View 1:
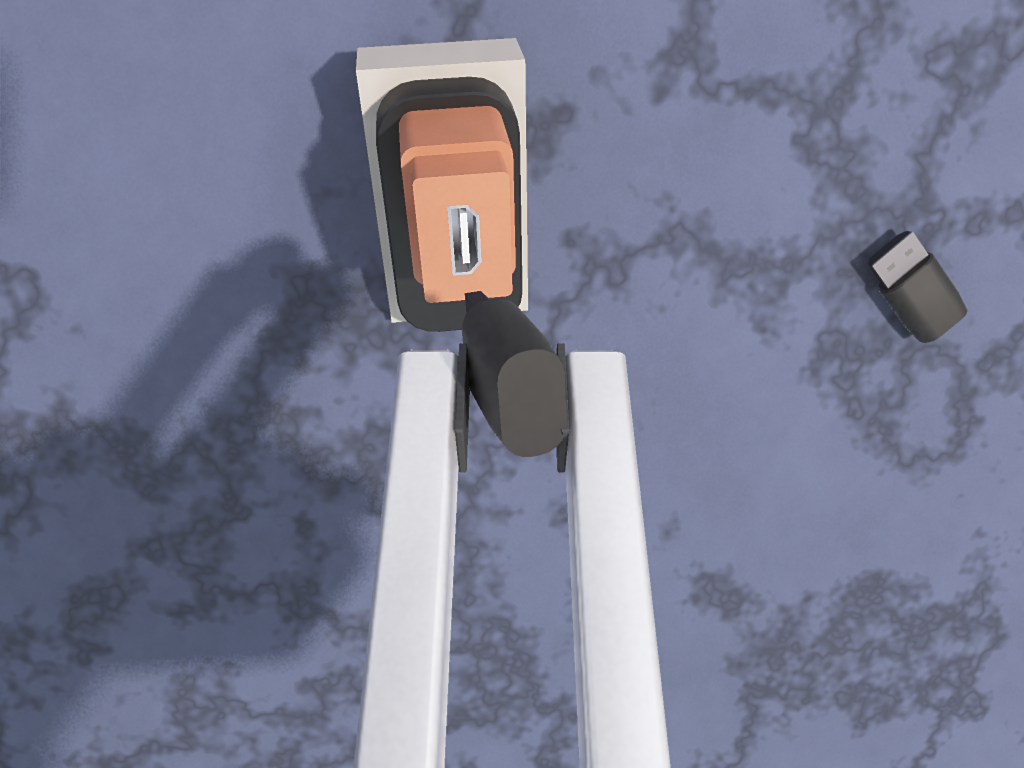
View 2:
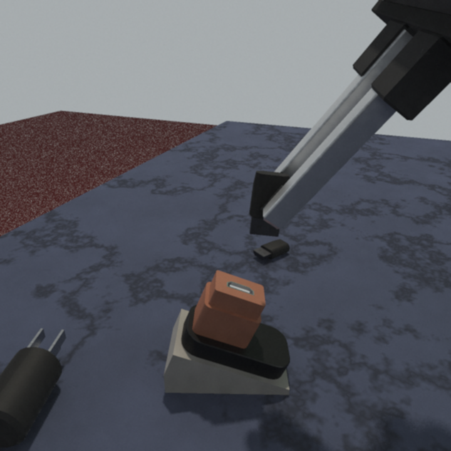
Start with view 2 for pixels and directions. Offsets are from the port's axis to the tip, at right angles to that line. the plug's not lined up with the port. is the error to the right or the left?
to the left

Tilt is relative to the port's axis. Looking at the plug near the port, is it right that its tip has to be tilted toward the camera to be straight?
No

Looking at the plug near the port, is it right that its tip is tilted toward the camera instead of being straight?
Yes

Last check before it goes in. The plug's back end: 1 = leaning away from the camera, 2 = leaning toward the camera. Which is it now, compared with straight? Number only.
1

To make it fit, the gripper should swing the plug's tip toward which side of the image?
Left

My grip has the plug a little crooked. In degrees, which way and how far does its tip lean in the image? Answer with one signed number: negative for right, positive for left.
-17.0°
